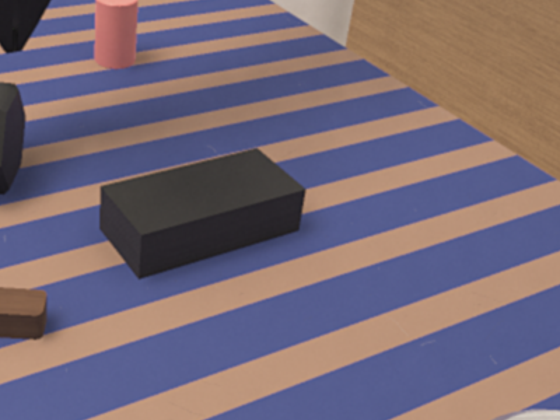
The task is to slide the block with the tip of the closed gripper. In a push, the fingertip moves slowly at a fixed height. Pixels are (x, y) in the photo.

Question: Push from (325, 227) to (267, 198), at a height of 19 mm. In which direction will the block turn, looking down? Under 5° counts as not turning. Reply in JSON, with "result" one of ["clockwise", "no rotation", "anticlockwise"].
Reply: {"result": "anticlockwise"}
